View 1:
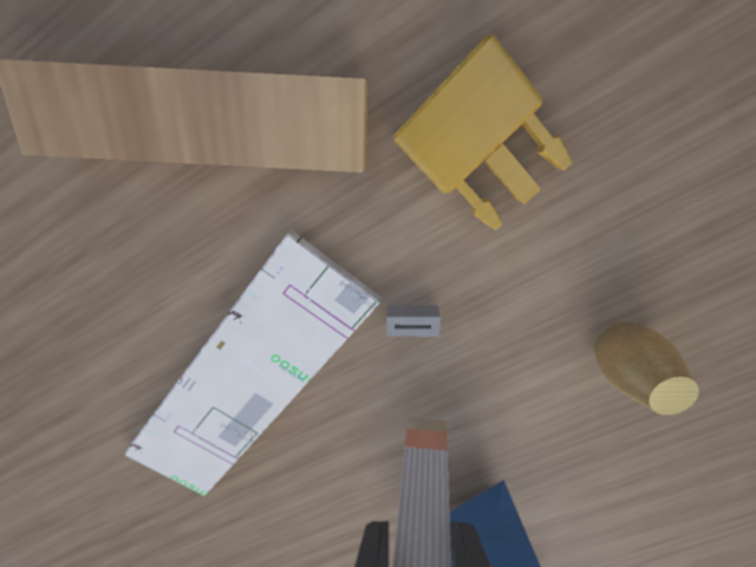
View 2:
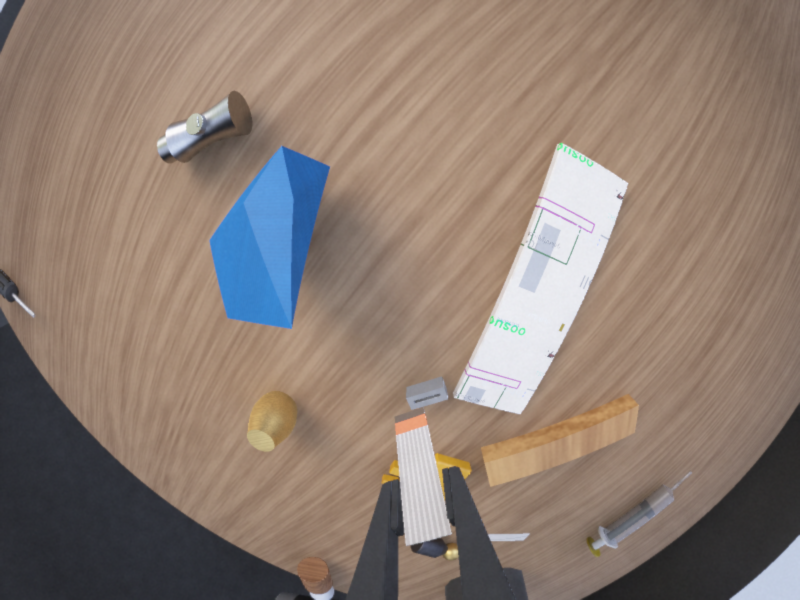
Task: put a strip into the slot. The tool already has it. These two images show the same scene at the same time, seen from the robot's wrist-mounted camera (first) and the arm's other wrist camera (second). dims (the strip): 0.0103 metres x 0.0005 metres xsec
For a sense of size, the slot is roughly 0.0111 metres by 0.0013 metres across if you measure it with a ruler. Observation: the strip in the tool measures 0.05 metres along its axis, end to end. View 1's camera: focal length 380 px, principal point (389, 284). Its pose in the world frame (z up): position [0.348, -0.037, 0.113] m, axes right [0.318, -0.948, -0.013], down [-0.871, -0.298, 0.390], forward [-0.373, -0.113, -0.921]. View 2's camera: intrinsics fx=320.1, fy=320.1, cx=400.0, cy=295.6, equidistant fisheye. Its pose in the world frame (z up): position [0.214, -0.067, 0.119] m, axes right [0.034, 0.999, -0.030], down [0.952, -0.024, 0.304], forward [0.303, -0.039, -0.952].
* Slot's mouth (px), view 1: (413, 326)
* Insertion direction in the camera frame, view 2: [0.03, -0.30, 0.95]
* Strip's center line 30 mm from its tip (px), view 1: (423, 530)
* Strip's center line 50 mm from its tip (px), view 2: (428, 539)
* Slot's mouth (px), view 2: (427, 398)
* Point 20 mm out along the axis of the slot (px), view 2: (429, 429)

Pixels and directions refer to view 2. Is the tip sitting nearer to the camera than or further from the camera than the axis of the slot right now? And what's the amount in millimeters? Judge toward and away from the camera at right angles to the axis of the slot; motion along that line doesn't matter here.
Nearer, 13 mm

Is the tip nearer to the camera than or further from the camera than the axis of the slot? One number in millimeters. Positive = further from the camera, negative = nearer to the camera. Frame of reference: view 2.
-13

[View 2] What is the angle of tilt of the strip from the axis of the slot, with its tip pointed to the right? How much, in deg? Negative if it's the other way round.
-5

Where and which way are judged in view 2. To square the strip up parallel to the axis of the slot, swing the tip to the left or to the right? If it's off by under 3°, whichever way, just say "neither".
Right
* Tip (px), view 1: (426, 419)

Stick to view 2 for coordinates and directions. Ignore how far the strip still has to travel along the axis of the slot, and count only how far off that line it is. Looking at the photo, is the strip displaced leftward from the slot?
Yes
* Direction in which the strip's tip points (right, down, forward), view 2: [-0.06, -0.26, 0.96]
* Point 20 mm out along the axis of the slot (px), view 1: (416, 364)
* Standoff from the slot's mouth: 25 mm
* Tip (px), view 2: (409, 412)

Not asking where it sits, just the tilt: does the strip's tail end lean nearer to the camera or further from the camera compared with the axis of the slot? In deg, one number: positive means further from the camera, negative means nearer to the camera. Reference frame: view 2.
-2

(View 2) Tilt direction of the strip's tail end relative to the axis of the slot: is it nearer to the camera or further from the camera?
Nearer
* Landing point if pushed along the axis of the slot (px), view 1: (421, 365)
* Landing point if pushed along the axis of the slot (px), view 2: (409, 374)

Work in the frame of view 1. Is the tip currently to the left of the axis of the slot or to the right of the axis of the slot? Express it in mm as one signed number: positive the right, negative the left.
1

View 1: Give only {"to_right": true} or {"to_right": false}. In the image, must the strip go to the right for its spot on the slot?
{"to_right": false}
